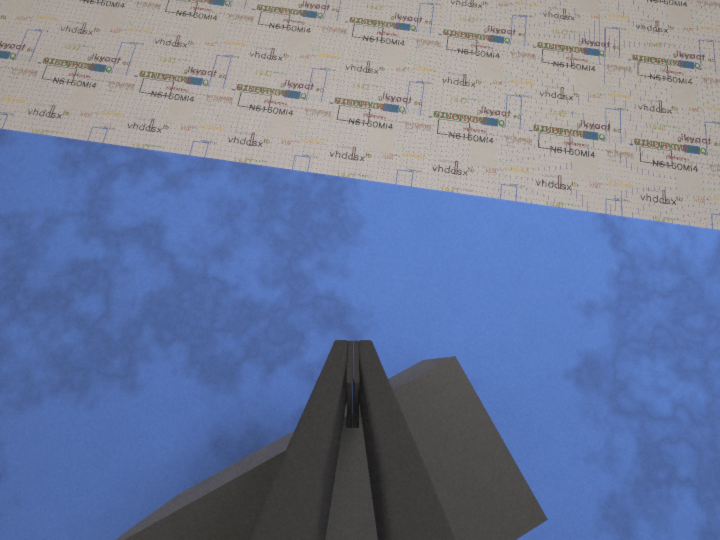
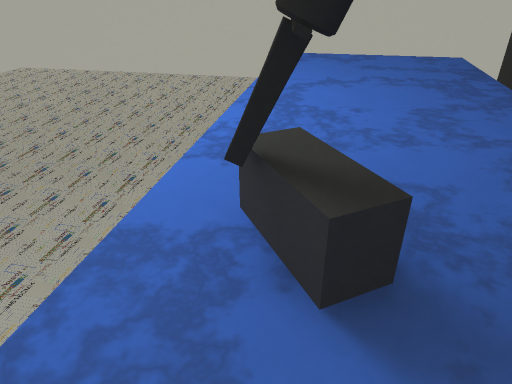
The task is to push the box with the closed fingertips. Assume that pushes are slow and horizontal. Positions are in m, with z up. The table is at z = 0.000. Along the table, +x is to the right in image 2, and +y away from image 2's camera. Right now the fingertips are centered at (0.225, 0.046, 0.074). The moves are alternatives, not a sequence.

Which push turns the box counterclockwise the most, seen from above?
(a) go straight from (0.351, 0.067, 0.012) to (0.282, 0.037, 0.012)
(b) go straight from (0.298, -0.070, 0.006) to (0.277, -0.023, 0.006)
(a)

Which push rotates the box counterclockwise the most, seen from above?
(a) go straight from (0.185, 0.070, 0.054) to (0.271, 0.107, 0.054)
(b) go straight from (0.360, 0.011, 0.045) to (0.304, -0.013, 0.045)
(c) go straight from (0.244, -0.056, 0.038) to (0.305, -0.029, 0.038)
(c)

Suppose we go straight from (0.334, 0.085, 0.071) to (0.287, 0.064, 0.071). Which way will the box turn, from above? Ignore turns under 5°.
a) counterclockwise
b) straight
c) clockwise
a

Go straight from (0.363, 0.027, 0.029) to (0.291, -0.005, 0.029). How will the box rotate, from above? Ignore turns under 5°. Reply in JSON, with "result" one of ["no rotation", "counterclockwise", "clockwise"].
{"result": "clockwise"}

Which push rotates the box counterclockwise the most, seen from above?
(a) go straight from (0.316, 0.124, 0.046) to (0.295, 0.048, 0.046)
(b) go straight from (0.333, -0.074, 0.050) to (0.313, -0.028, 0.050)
(a)

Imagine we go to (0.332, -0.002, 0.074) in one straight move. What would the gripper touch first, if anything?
The box
